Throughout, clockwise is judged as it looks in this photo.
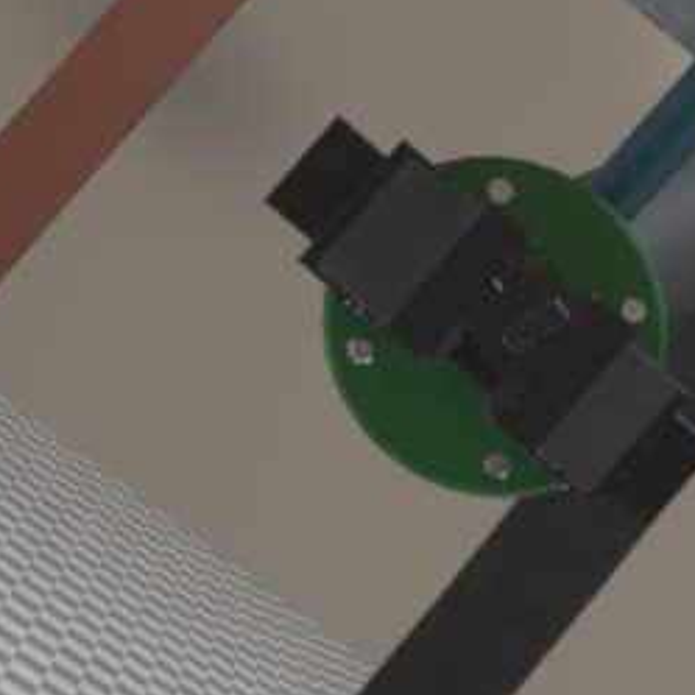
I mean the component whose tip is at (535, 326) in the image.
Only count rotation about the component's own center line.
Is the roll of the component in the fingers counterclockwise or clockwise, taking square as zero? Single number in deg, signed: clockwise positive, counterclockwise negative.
15.6

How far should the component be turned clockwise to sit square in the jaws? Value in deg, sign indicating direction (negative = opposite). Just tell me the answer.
-15.6
